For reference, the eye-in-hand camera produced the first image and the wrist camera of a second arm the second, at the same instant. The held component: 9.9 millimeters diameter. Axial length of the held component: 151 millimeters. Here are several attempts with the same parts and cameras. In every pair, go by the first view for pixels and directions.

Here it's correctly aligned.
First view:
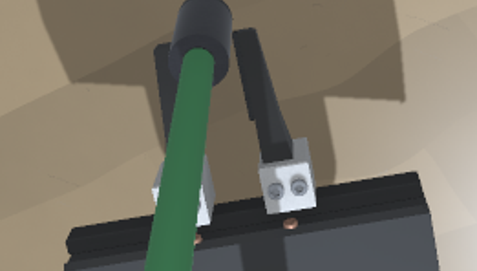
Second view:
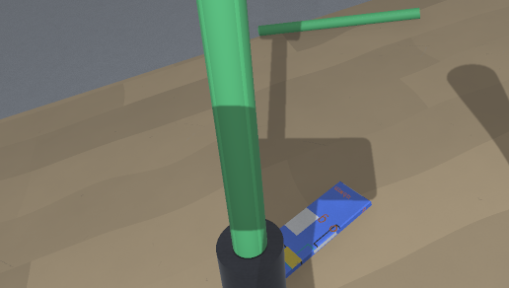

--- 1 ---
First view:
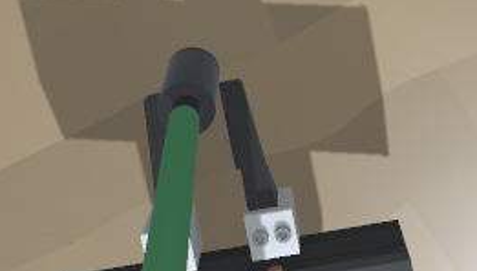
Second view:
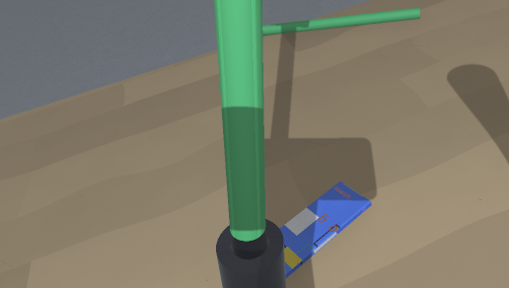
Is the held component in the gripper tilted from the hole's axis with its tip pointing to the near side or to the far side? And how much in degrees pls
Far side, 3 degrees
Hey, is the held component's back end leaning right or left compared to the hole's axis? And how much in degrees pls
Right, 1 degree
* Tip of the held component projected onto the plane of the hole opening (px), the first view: [186, 110]
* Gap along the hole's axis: 7.4 mm

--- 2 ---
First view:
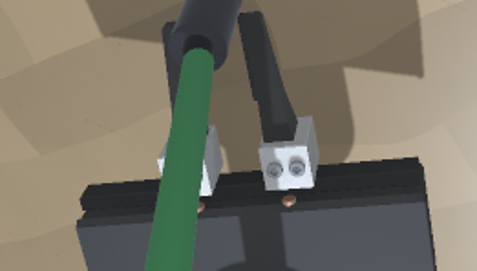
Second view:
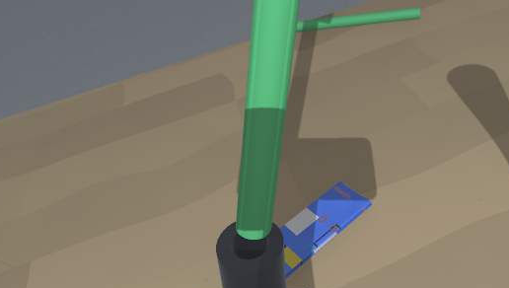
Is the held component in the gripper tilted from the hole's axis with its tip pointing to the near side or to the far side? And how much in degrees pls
Far side, 8 degrees
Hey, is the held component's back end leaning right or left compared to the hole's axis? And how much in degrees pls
Right, 4 degrees
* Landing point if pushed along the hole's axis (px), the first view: [202, 49]
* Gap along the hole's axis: 7.9 mm

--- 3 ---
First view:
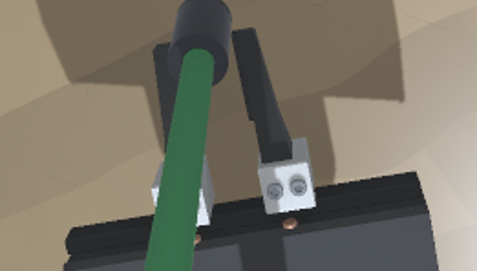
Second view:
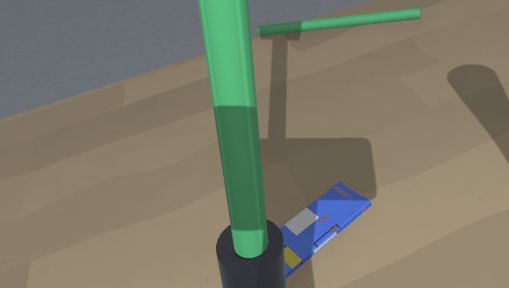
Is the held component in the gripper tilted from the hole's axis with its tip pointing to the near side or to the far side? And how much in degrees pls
0 degrees
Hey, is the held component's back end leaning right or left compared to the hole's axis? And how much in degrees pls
0 degrees
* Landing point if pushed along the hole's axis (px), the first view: [198, 62]
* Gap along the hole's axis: 0.1 mm

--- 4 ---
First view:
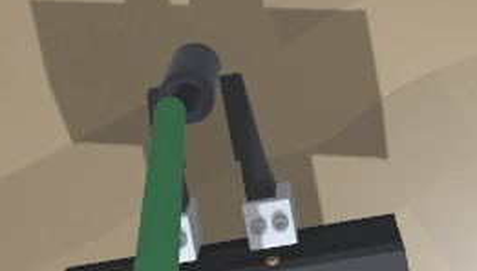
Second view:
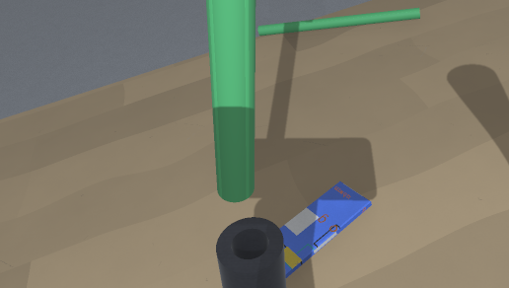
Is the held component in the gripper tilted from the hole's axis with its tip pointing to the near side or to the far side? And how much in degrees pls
0 degrees
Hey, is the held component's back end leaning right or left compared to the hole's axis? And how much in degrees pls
Right, 5 degrees
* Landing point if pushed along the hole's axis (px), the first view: [177, 91]
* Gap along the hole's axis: 19.4 mm
